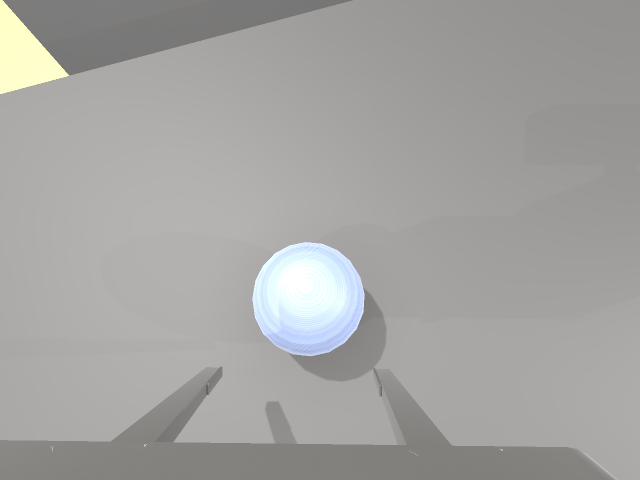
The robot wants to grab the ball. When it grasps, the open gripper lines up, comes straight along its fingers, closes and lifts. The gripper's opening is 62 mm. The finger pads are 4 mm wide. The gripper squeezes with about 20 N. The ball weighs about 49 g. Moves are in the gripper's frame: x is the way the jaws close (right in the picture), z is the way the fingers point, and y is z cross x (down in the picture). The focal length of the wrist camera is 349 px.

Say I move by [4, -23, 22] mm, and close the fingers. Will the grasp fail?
No.
